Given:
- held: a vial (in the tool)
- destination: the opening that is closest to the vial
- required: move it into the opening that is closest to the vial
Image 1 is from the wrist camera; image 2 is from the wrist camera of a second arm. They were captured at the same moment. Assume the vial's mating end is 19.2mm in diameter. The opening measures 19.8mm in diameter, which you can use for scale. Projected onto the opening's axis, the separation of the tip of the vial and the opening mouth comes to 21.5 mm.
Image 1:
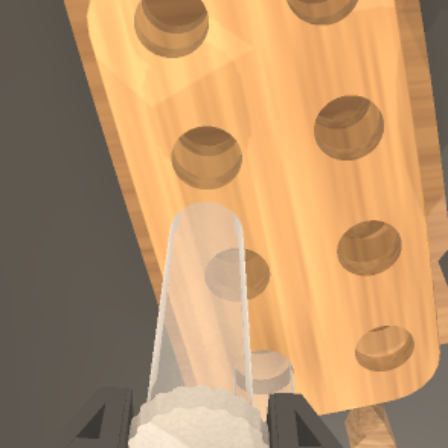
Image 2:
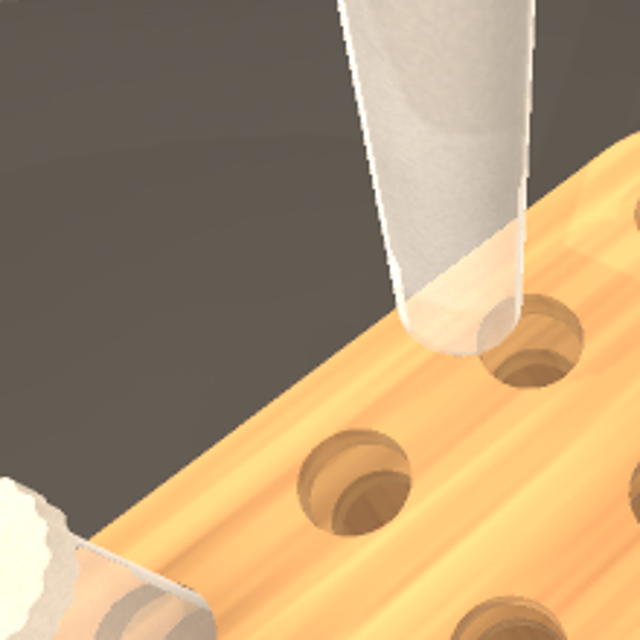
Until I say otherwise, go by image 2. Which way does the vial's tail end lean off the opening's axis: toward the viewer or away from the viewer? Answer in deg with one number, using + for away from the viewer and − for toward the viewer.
2
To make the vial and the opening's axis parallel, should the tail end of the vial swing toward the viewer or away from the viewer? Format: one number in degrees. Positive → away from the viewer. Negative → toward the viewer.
-2
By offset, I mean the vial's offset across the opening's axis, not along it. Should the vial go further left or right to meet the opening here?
right
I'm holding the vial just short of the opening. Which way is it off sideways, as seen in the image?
Left.
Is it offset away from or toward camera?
Toward
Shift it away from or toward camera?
Away
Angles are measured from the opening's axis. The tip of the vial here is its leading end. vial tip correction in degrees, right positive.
6
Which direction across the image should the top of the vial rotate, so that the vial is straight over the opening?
Left
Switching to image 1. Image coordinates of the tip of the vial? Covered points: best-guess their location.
(206, 233)
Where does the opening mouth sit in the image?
(206, 158)
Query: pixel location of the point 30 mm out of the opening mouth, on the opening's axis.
(204, 212)
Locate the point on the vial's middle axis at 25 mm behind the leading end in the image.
(204, 280)
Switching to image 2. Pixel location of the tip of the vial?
(460, 306)
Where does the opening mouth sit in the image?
(530, 340)
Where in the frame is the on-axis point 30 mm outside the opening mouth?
(518, 243)
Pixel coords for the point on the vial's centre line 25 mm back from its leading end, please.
(452, 198)
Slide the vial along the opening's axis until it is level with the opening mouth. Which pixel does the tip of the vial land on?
(476, 368)
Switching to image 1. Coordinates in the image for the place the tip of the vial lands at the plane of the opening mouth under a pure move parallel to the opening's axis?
(207, 193)
